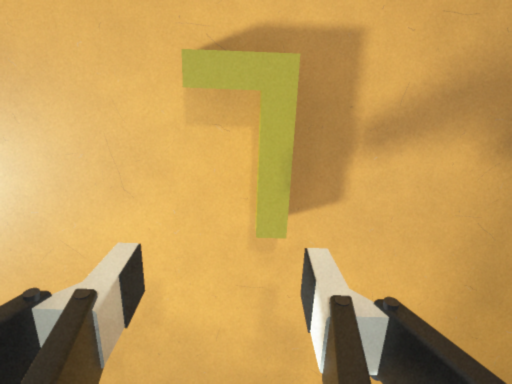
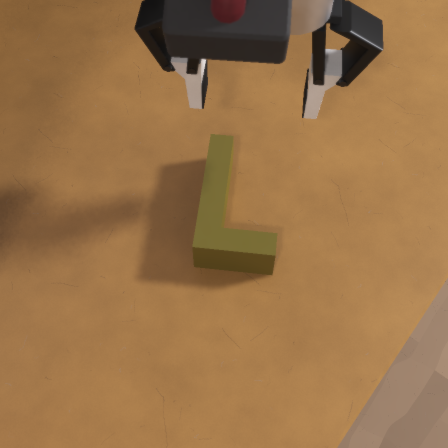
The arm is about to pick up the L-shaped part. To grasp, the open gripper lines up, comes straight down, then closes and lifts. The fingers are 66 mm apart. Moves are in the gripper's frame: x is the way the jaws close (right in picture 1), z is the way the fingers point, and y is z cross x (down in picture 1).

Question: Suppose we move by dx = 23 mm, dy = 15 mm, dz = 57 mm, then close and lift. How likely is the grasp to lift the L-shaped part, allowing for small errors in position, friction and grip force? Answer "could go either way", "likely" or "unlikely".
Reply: could go either way
